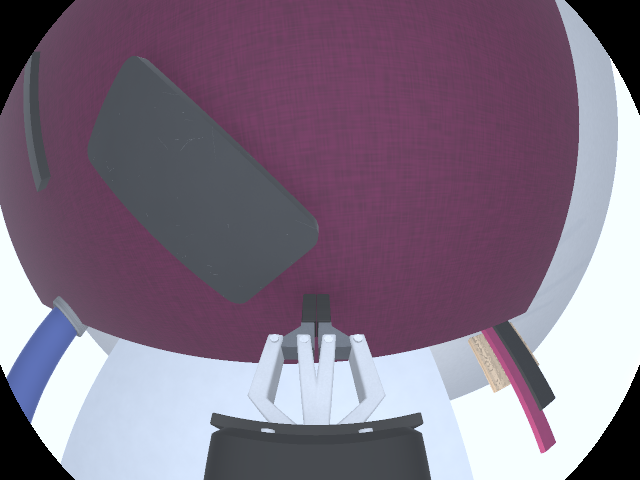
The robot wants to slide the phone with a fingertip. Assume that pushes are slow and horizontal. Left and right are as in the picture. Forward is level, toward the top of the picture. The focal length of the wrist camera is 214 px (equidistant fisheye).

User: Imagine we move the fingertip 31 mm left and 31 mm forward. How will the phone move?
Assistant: It slides along with almost no turn.
